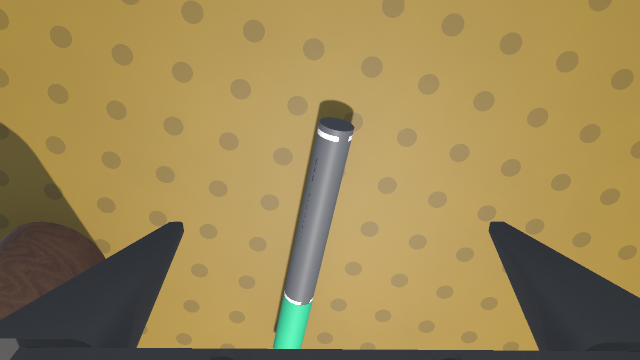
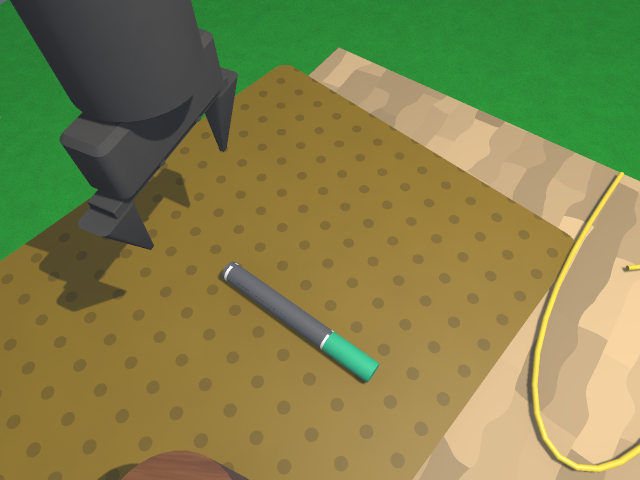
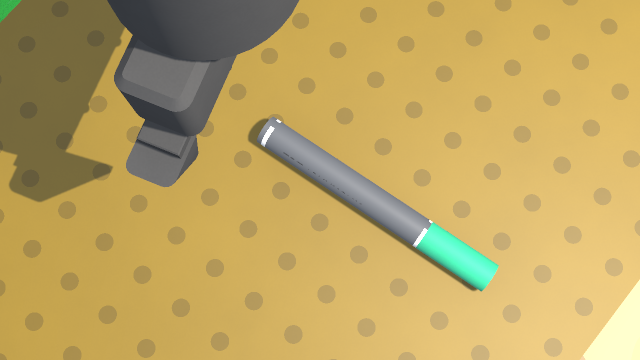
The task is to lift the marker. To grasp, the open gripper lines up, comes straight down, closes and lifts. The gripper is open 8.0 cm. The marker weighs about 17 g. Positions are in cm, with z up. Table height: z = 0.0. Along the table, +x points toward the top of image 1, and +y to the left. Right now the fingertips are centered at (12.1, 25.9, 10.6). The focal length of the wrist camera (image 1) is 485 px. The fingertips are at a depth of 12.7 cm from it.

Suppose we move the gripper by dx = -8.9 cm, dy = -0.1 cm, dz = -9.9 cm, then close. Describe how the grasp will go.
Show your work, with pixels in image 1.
Open fingertips: (258, 269) and (410, 269)
Their height above the table: 0.7 cm
Way in: clear.
The fingers overlap it by 0.9 cm from their tips.
Width at the pads: 1.5 cm
Once gripped, the pads press on it head-on.
Weight: about 17 g
Center of mass: (308, 250), 1.3 cm horizontally from the middle of where it's gripped
The pads can hold that.
Answer: It's held firmly, and lifts cleanly.
